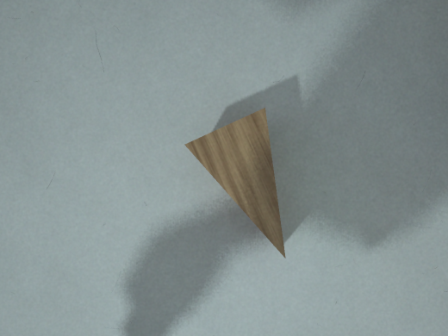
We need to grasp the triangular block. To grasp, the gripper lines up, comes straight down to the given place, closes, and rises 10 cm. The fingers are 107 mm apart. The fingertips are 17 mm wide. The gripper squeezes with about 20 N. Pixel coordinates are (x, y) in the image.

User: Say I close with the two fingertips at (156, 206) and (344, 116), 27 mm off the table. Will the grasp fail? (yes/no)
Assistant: no
